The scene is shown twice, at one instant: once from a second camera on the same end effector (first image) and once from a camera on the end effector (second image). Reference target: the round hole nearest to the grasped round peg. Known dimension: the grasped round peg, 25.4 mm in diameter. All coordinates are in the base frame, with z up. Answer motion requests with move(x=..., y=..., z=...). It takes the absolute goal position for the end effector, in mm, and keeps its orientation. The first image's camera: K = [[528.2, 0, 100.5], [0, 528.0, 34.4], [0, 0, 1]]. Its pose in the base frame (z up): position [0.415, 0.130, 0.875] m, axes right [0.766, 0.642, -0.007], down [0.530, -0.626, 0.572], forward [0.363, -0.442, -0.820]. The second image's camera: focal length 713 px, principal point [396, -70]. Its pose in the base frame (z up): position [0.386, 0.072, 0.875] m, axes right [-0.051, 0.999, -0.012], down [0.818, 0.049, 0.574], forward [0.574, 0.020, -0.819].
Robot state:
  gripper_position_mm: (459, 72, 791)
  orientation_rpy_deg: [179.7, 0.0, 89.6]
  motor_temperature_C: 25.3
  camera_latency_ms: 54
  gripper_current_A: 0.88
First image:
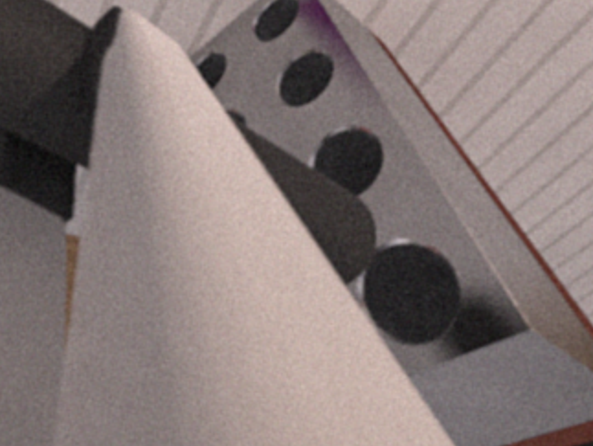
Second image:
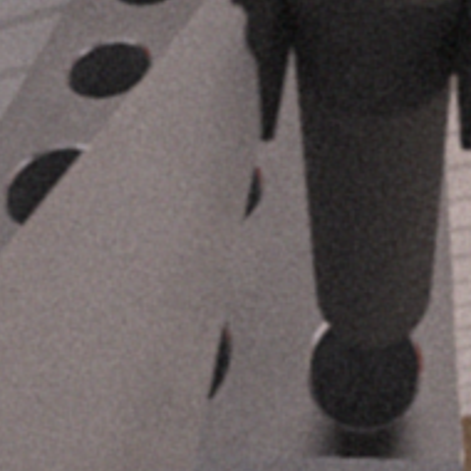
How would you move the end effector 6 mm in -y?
move(x=459, y=66, z=791)
